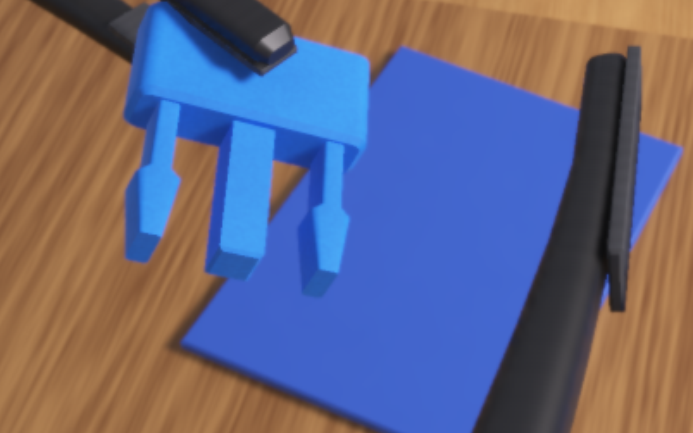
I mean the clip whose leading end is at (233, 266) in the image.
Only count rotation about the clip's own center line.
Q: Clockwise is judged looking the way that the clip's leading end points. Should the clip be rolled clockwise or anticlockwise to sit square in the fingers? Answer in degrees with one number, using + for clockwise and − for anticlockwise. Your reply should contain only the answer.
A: 15

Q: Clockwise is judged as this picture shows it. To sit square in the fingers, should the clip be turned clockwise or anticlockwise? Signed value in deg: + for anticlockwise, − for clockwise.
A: 15

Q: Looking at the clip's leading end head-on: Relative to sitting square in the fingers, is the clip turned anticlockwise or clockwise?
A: Clockwise

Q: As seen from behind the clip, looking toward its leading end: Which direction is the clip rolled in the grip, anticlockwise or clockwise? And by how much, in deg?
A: Anticlockwise, 15°
